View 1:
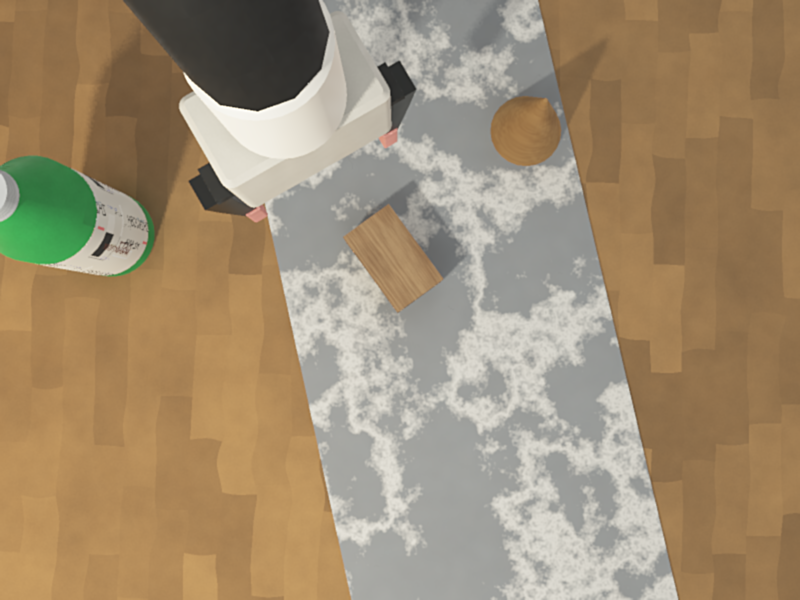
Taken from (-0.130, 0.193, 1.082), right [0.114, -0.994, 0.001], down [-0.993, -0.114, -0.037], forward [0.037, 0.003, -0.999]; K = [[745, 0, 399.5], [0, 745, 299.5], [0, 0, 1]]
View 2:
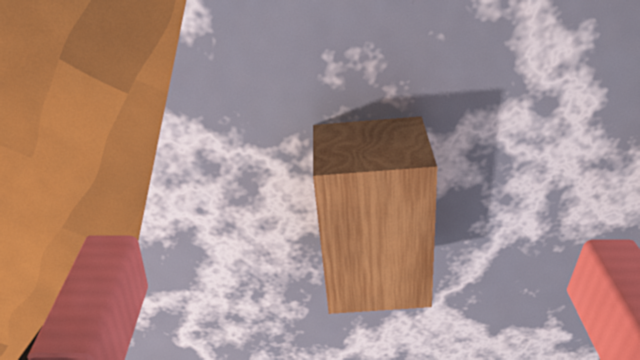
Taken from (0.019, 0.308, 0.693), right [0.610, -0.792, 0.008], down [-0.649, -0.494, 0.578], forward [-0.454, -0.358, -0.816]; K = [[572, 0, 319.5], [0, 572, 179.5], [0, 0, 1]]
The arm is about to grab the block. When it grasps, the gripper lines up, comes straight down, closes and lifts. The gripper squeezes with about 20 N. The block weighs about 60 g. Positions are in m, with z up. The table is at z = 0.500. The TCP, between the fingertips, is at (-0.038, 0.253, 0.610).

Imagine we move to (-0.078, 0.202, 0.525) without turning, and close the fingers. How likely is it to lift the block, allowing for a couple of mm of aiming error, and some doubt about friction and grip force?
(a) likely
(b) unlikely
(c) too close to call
a

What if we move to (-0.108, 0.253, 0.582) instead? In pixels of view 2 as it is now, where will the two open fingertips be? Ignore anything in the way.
(55, 334) and (346, 336)
